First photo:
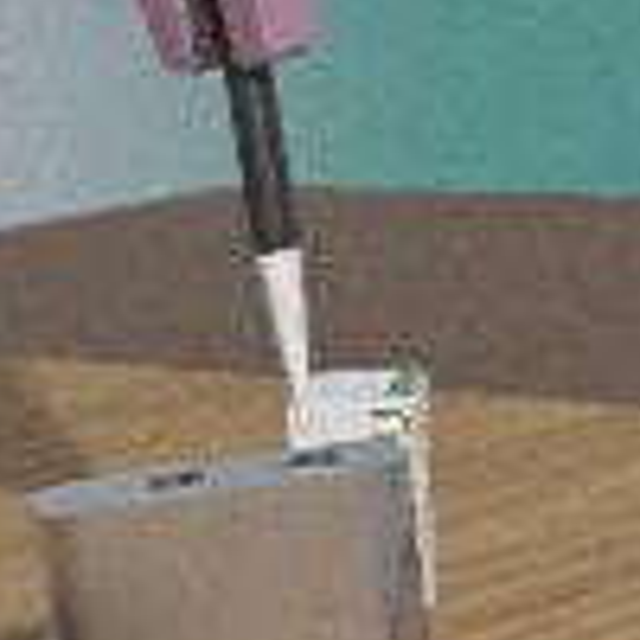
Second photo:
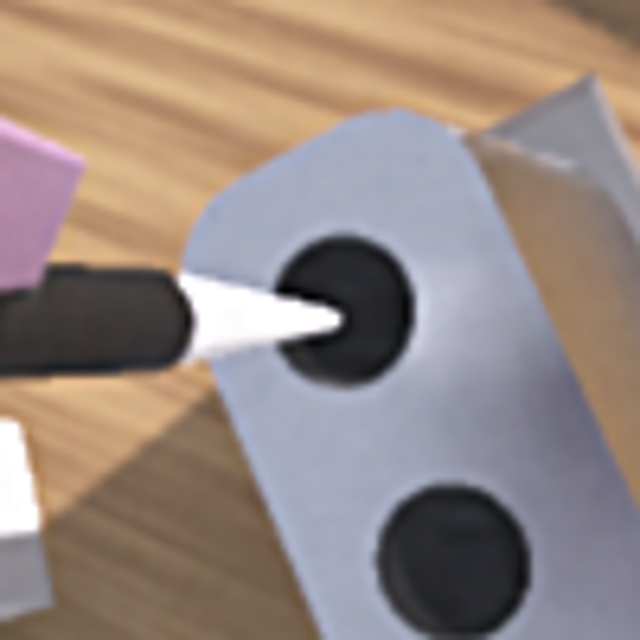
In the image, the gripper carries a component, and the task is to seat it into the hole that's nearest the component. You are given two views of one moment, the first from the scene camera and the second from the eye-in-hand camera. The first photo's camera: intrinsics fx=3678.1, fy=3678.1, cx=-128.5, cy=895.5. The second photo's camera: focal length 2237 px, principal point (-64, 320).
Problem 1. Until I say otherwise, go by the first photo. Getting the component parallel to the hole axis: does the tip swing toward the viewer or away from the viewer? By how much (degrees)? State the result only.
Away, 1°
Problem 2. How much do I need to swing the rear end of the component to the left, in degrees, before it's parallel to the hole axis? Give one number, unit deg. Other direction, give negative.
-2
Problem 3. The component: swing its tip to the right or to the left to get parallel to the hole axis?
Left
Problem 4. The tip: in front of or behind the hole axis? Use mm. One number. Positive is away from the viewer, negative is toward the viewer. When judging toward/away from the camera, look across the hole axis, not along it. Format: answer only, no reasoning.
0.6
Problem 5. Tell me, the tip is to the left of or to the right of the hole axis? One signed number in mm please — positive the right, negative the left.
-0.5
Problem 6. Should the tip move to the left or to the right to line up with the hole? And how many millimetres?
Right, 0.5 mm
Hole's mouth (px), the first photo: (315, 459)
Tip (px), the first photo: (310, 448)
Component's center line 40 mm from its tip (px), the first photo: (259, 143)
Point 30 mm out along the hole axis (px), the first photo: (284, 231)
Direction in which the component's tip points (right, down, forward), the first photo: [0.19, 0.95, 0.26]
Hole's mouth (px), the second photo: (341, 311)
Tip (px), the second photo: (328, 320)
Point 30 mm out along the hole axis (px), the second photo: (140, 292)
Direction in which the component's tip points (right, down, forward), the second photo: [0.53, 0.00, 0.85]
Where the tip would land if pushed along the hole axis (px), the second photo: (337, 321)
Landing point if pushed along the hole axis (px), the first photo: (311, 459)
